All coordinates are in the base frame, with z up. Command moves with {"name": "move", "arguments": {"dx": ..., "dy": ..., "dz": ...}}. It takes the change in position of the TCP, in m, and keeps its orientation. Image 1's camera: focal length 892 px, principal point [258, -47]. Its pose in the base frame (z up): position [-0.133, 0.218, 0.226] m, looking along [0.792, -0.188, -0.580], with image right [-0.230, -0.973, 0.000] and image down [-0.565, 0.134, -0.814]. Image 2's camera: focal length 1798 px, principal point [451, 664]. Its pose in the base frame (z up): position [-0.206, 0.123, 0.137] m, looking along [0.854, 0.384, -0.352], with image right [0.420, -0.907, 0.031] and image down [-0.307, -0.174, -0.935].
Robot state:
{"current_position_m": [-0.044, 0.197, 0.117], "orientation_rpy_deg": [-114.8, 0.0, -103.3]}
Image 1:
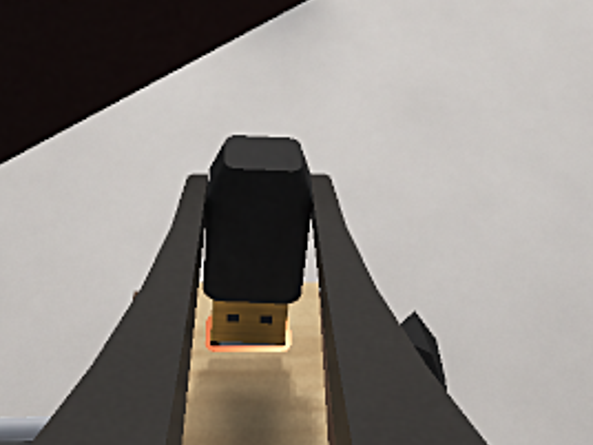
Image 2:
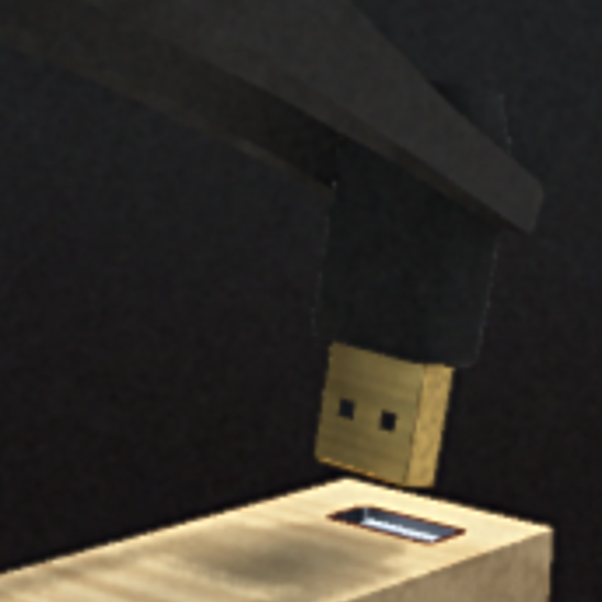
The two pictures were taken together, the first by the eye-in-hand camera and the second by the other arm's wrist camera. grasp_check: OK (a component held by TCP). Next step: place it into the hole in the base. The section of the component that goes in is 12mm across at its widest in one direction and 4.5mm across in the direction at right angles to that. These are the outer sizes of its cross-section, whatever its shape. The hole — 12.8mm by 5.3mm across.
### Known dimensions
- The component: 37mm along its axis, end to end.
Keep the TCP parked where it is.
{"name": "move", "arguments": {"dx": 0.000, "dy": 0.000, "dz": 0.000}}
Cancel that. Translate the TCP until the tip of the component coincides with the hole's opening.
{"name": "move", "arguments": {"dx": 0.004, "dy": -0.001, "dz": -0.006}}
